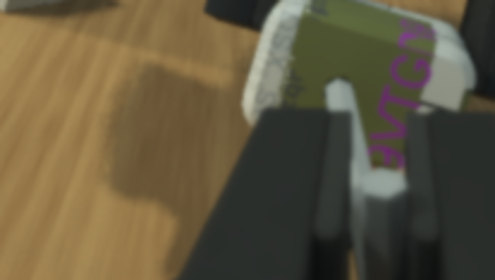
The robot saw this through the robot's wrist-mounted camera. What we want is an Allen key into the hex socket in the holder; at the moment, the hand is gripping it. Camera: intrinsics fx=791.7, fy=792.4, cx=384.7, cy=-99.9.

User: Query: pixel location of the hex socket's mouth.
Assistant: [339, 92]
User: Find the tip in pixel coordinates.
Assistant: [338, 91]
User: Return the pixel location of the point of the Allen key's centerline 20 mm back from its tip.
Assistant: [356, 180]
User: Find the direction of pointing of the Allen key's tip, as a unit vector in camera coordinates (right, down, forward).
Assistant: [-0.16, -0.26, 0.95]
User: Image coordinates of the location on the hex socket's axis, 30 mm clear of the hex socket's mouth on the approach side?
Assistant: [326, 188]
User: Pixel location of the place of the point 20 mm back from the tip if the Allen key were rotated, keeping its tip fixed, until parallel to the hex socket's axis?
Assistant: [330, 149]
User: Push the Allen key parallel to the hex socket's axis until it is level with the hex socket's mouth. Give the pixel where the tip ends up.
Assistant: [339, 84]
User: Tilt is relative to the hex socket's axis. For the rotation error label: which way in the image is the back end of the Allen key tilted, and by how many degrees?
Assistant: Right, 10°
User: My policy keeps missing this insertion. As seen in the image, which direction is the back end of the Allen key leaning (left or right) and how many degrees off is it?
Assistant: Right, 10 degrees
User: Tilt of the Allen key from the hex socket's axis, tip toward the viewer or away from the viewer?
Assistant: Toward
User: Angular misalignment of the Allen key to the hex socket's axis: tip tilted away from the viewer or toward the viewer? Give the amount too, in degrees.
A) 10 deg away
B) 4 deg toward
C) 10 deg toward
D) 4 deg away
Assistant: C
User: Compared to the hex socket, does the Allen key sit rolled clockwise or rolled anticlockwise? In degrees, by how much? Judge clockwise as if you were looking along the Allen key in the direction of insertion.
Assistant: Anticlockwise, 19 deg
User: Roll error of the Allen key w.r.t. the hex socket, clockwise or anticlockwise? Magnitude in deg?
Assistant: Anticlockwise, 19 deg
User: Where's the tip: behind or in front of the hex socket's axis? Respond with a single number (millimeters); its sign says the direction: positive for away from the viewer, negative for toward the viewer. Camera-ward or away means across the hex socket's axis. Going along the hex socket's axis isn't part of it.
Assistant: -1.0
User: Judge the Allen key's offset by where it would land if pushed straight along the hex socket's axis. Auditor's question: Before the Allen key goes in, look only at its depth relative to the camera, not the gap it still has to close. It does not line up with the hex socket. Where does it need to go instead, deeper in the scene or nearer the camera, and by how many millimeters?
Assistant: Deeper in the scene, 1.0 mm
